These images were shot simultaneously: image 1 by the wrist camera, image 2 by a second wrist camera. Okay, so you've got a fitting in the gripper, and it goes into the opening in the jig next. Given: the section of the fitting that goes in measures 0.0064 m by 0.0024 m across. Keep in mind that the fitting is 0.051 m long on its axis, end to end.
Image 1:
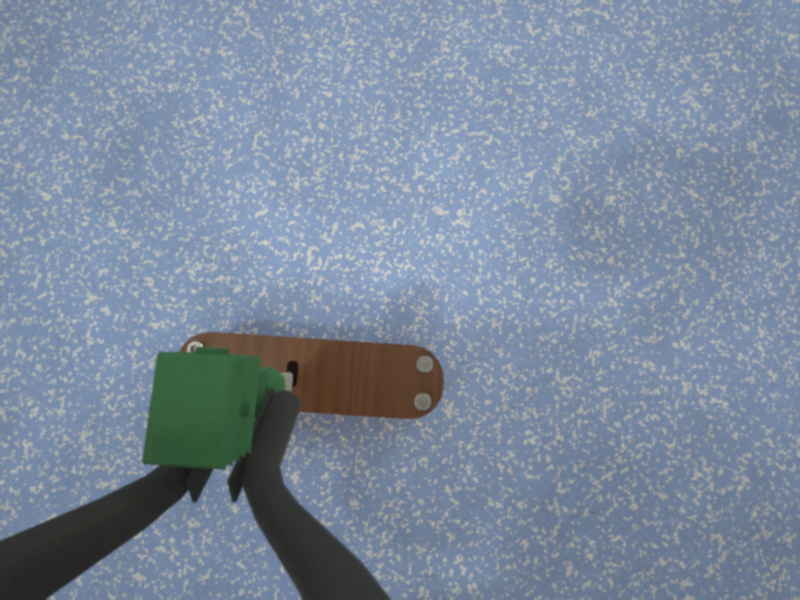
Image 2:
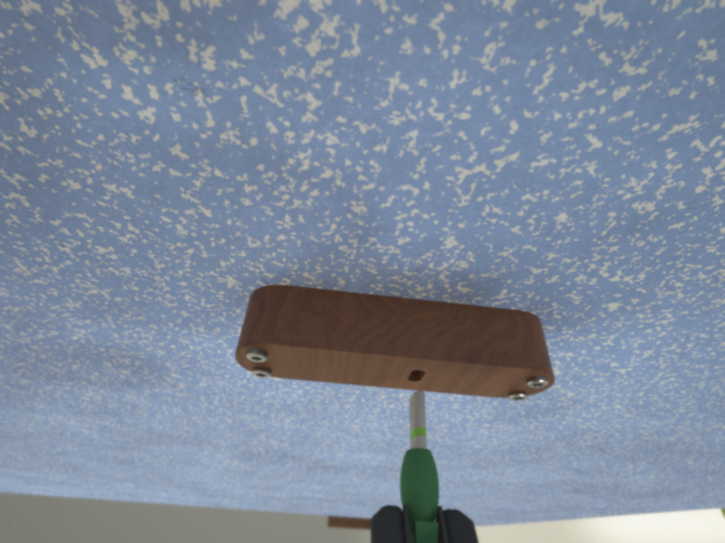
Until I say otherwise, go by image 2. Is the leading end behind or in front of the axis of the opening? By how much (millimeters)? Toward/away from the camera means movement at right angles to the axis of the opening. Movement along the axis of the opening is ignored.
2.5 mm in front

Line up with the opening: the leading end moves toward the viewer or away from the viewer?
away

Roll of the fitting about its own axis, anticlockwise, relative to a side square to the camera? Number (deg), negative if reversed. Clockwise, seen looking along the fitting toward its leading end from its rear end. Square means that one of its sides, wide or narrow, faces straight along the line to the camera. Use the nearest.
-13.4

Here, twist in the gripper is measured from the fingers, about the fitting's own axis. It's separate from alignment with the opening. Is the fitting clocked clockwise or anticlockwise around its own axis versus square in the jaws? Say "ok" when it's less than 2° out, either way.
clockwise
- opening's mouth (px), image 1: (291, 373)
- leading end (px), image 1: (287, 384)
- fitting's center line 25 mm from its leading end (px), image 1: (253, 393)
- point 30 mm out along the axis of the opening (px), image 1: (252, 380)
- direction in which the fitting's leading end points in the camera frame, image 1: [0.00, 0.13, 0.99]
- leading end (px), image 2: (416, 395)
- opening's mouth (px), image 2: (416, 375)
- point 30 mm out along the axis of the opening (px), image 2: (420, 531)
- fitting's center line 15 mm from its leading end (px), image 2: (418, 471)
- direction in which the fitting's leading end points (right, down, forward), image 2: [0.05, -0.81, 0.59]
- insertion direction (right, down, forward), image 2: [0.05, -0.81, 0.59]
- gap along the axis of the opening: 5.3 mm
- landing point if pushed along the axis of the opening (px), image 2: (416, 371)
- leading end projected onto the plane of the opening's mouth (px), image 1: (293, 383)

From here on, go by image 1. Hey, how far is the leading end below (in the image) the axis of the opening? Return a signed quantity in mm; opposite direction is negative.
2.5

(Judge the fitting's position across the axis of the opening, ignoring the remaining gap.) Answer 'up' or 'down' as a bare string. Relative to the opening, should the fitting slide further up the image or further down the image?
up
